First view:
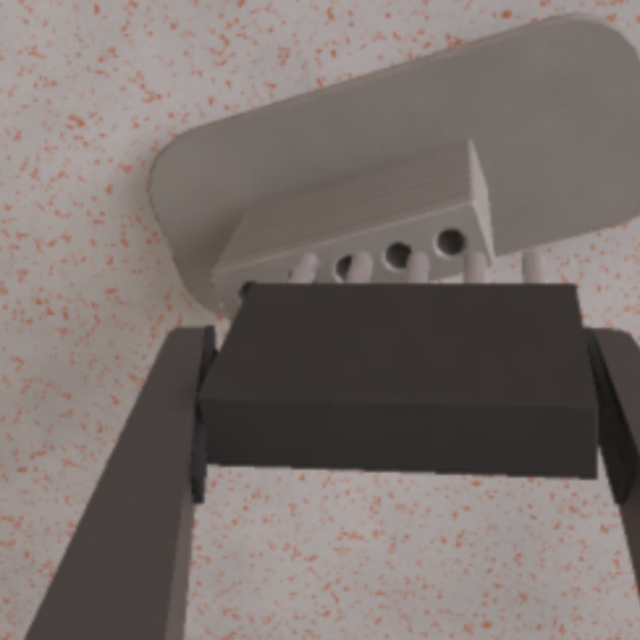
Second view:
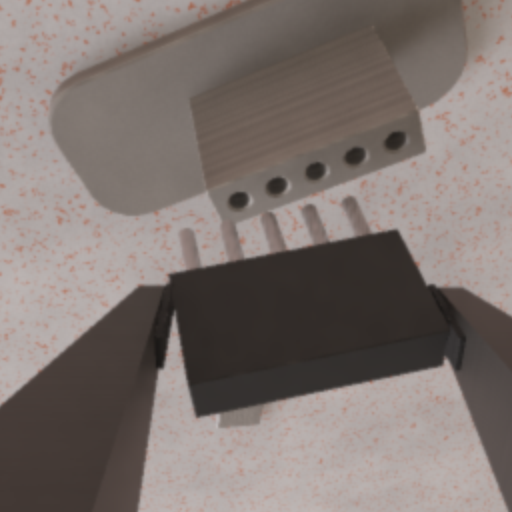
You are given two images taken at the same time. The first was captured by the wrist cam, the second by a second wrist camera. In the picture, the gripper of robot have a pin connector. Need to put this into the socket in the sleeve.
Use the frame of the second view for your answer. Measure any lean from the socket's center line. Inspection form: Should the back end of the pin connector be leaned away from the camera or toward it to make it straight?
The back end should be leaned 2° away from the camera.
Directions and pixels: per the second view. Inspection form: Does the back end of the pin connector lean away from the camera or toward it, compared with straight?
The back end leans 2° toward the camera.
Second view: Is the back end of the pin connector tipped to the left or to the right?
right
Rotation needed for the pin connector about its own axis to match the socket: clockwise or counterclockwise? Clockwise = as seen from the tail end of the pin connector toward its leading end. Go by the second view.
counterclockwise
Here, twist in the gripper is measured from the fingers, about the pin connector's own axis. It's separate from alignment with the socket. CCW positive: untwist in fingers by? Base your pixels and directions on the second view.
-6°
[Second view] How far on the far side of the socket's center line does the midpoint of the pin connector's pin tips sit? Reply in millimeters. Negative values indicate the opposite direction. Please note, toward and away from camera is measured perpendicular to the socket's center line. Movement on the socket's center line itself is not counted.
1.8
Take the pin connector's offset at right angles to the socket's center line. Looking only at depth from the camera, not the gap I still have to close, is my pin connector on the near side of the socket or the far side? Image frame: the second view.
It's on the far side.
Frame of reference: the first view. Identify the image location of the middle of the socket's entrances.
(348, 270)
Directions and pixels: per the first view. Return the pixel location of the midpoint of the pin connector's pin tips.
(418, 261)
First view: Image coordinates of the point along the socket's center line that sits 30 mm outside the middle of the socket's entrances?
(323, 375)
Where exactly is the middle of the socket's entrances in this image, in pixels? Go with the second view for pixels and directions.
(316, 172)
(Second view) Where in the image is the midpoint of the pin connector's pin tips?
(268, 218)
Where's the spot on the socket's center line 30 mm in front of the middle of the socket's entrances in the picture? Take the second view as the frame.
(355, 283)
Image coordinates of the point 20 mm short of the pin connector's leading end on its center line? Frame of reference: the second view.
(291, 289)
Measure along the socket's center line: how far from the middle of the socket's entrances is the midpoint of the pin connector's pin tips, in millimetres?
6.2 mm
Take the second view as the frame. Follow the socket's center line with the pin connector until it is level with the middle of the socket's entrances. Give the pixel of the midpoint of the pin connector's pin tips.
(262, 198)
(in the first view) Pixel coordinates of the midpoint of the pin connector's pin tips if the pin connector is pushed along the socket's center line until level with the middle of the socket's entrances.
(419, 244)
